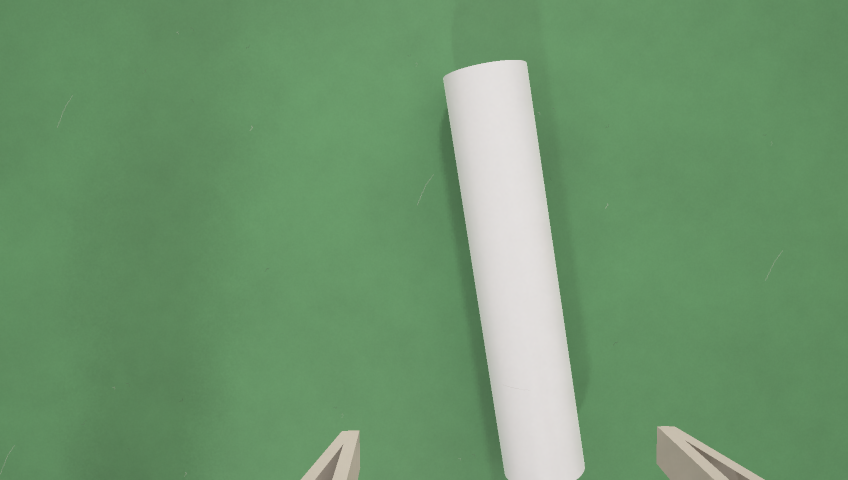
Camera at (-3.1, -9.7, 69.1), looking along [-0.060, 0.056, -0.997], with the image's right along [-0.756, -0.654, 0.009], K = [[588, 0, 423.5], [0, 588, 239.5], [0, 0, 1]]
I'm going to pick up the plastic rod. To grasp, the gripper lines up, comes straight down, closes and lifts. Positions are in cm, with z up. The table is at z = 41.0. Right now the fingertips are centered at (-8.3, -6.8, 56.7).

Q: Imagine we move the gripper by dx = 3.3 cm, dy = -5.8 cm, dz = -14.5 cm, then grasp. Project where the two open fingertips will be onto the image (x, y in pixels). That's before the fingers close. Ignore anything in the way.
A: (419, 171) and (561, 170)

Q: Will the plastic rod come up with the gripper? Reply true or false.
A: true
